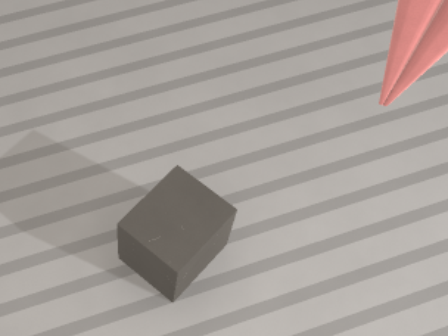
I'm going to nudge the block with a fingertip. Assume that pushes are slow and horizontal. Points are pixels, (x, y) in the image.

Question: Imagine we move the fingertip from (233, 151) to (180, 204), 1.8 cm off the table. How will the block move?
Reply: It slides, and turns counterclockwise by about 10° (seen from above).
